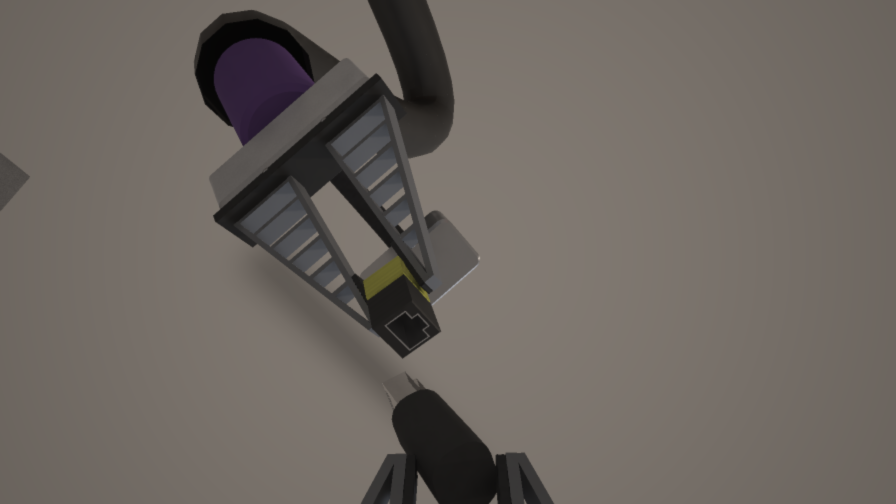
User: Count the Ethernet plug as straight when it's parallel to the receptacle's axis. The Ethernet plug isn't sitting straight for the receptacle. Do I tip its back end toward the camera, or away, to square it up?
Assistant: Away

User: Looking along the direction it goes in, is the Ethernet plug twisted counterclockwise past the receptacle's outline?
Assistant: No.

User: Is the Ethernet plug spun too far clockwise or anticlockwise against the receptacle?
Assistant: clockwise

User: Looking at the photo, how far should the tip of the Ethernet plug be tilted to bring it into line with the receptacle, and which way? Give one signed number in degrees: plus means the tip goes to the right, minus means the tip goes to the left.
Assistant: 13.1°

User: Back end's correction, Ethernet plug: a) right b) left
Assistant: b

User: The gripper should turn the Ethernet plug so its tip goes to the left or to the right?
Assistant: So the tip goes to the right.

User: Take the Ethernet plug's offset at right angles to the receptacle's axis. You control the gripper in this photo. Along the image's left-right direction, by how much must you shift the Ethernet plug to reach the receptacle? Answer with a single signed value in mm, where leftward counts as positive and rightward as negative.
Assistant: -6.3 mm

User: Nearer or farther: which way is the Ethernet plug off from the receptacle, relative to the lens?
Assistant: Farther

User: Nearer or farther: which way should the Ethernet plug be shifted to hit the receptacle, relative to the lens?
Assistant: Nearer

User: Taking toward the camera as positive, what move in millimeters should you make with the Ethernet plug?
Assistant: 1.9 mm
